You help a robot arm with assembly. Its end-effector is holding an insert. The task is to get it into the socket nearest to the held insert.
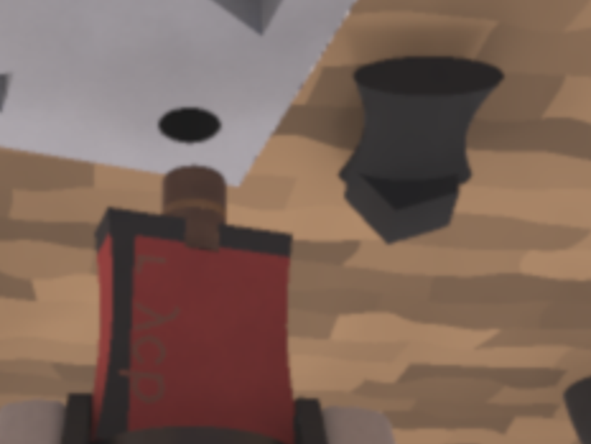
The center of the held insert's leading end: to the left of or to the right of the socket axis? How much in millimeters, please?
0 mm

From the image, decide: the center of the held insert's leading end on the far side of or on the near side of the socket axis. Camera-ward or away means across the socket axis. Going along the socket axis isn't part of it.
near side

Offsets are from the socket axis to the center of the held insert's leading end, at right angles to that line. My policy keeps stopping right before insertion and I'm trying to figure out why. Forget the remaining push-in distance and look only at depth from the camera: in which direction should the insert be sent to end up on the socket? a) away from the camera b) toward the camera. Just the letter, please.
a

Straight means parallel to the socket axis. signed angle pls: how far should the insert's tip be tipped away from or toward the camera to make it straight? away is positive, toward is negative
+3°
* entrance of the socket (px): (189, 125)
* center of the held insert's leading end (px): (193, 180)
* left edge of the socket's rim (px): (159, 125)
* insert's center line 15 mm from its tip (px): (193, 323)
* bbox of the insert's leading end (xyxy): [162, 164, 225, 195]
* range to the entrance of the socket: 12.3 cm
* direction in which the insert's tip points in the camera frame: [0.01, -0.83, 0.56]
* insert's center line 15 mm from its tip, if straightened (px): (193, 319)
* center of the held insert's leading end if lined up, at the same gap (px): (189, 211)
